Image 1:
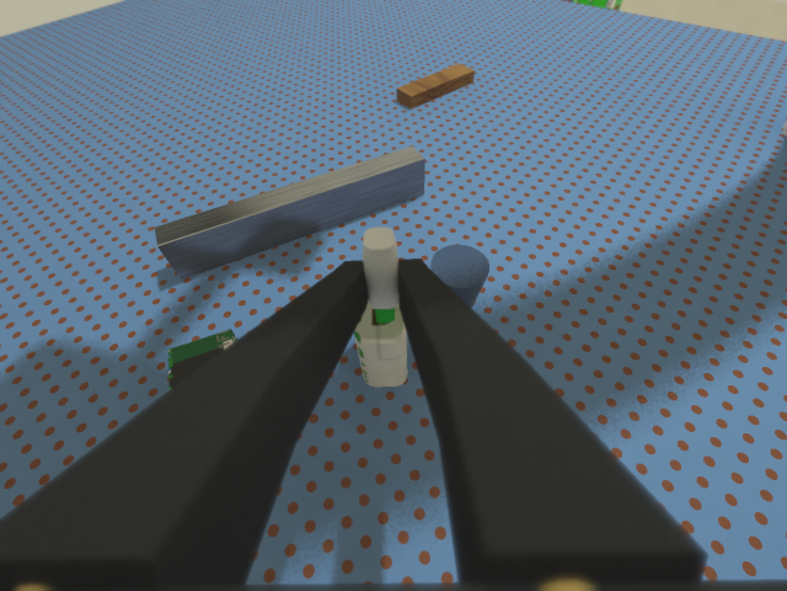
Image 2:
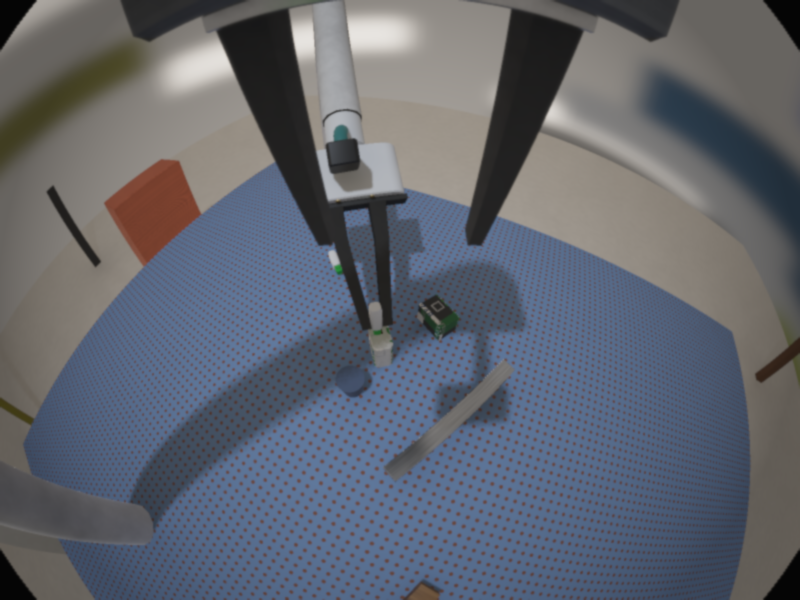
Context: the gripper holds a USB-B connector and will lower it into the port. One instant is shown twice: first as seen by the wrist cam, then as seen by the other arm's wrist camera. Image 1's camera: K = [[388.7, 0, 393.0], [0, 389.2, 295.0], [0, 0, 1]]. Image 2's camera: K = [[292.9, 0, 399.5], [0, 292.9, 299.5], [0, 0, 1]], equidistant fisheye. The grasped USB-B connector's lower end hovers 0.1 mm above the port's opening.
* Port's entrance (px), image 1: [381, 317]
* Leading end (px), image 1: [385, 315]
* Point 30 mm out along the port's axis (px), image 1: [375, 268]
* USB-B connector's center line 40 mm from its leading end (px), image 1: [379, 245]
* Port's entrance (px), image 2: [378, 331]
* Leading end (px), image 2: [376, 332]
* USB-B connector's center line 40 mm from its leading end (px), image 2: [375, 308]
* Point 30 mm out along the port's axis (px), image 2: [377, 314]
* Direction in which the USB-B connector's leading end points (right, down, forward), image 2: [-0.03, 0.61, 0.79]
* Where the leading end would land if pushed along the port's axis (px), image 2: [376, 332]
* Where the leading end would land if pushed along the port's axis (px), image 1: [385, 315]
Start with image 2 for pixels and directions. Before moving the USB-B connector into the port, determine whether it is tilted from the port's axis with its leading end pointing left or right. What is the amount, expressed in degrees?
0°
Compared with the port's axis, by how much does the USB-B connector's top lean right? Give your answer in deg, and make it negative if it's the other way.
0
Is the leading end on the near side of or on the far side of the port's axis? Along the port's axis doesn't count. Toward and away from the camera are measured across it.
Near side
